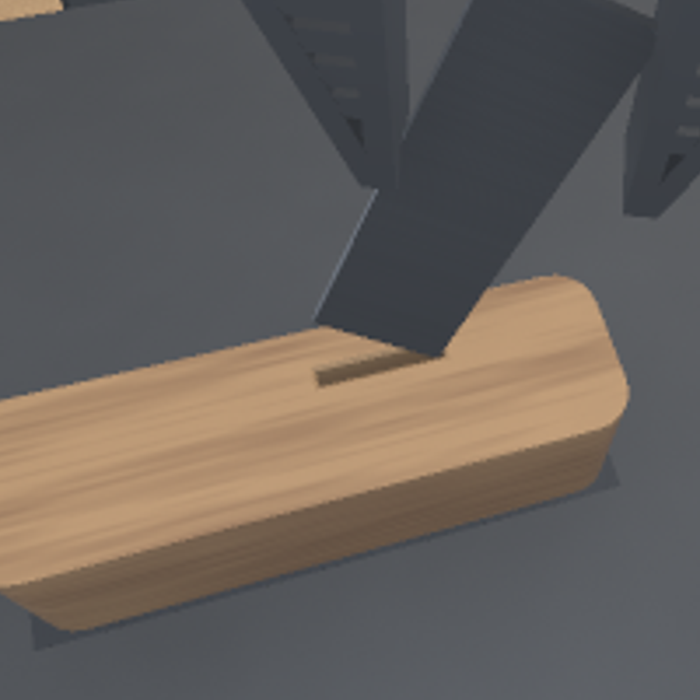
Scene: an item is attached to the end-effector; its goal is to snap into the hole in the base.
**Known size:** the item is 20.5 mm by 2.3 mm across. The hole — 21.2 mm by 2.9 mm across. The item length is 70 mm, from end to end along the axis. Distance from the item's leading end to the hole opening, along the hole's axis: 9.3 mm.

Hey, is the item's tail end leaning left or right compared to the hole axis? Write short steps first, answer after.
Tip at [377, 336]
50 mm back along its center line: [505, 121]
If it were straight, that would be at [351, 131]
The difference has a component of 156.7 px right
At about 8.53 px/mm, that's 156.7 / 8.53 = 18.4 mm
Its tail end leans asin(18.4 / 50) = 22° that way, so its tip points left
Answer: Right
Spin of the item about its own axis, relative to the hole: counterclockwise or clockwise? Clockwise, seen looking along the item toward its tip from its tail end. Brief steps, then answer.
Across its tip, its midline runs from [313, 317] to [438, 353]
Matched to the hole, that would run from [314, 339] to [436, 333]
So it's rolled about 22° clockwise
Answer: Clockwise
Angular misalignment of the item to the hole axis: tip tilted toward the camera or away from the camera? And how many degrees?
Toward, 3 degrees
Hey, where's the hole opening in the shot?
[380, 362]
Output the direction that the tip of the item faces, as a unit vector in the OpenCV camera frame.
[-0.44, 0.50, 0.74]
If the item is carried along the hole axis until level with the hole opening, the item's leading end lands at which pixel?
[380, 362]
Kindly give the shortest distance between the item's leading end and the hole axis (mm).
0.0 mm
